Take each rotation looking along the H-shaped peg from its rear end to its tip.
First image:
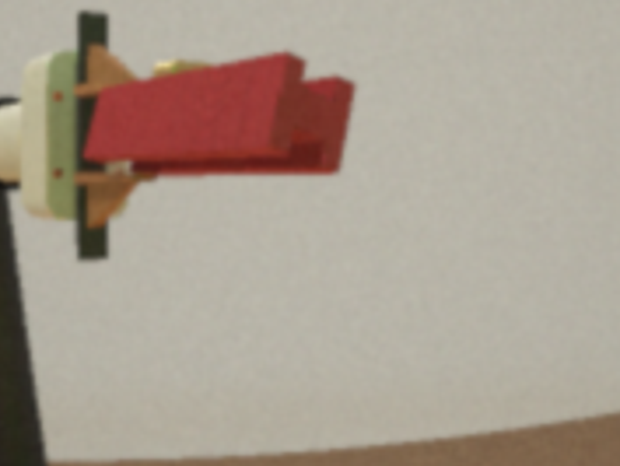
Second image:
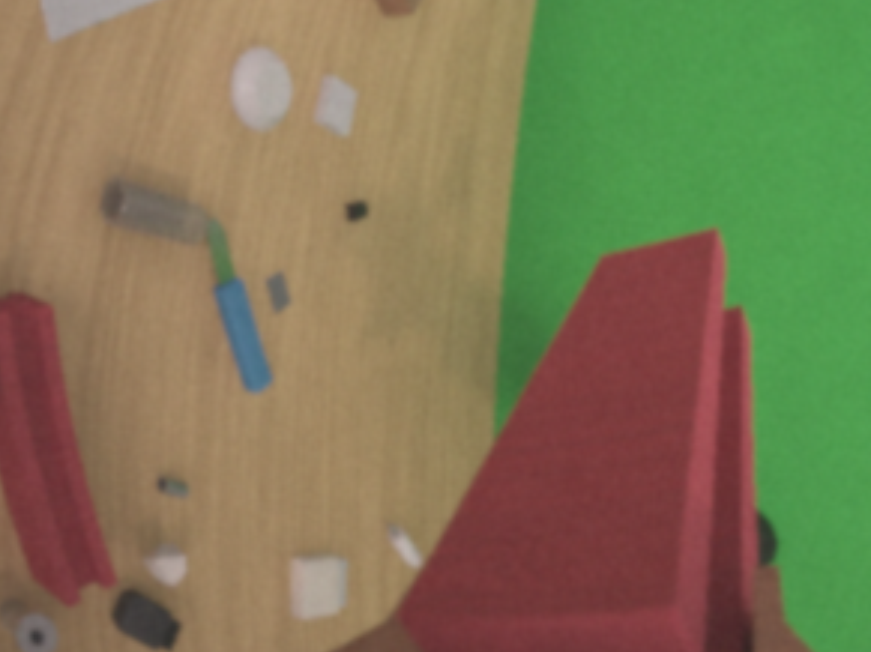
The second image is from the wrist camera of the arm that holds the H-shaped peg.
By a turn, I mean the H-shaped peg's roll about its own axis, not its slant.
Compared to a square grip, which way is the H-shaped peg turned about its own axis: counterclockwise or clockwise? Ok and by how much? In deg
15.4 degrees counterclockwise
